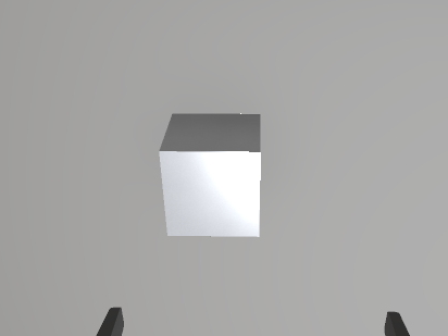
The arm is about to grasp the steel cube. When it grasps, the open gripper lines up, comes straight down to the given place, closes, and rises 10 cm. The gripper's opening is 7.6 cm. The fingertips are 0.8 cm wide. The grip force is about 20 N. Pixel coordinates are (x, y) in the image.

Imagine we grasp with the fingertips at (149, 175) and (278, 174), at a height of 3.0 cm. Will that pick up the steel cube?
Yes
